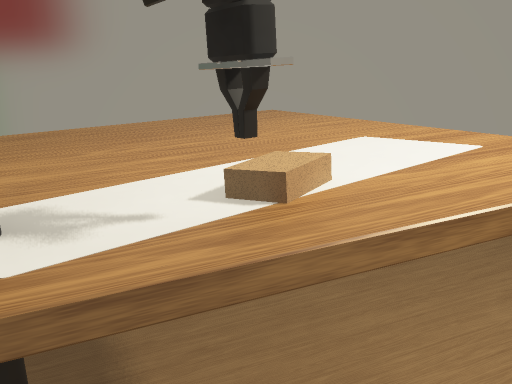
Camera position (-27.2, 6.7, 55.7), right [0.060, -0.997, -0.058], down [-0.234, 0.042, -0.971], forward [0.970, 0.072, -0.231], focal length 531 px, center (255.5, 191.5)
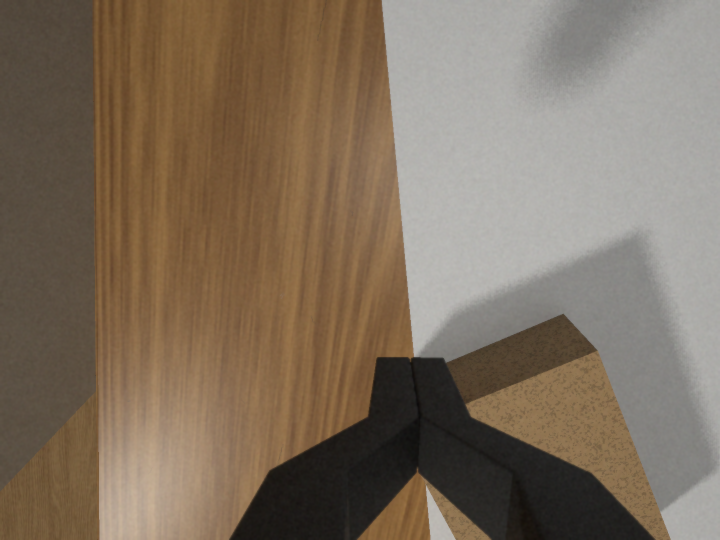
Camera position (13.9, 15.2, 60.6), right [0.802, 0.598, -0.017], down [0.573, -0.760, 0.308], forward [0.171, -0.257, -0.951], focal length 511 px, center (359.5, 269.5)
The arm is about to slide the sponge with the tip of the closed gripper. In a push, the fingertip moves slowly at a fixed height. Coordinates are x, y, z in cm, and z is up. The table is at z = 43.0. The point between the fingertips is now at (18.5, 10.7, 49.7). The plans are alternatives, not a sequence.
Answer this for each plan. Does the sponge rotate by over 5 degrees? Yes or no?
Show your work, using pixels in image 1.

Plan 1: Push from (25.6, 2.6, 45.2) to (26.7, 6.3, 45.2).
Center of mass: (280, 174)
Path: (335, 168) to (297, 168)
Looking along the push, its line passes 0.1 cm left of the center of mass.
That leaves almost no lever to turn it.
Answer: No

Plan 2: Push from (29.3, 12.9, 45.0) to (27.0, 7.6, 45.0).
Center of mass: (280, 174)
Path: (236, 168) to (285, 170)
The line of the push goes through the center of mass.
That leaves almost no lever to turn it.
Answer: No

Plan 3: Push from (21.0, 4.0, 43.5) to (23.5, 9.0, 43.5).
Center of mass: (280, 174)
Path: (324, 196) to (271, 192)
Looking along the push, its line passes 3.7 cm left of the center of mass.
Pushing on the left turns it clockwise.
Answer: Yes

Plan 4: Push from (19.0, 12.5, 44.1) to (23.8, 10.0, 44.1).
Center of mass: (280, 174)
Path: (230, 199) to (261, 186)
Looking along the push, its line passes 0.1 cm left of the center of mass.
That leaves almost no lever to turn it.
Answer: No

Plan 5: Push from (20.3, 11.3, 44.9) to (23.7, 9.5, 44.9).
Center of mass: (280, 174)
Path: (244, 186) to (265, 178)
Looking along the push, its line passes 0.4 cm right of the center of mass.
That leaves almost no lever to turn it.
Answer: No
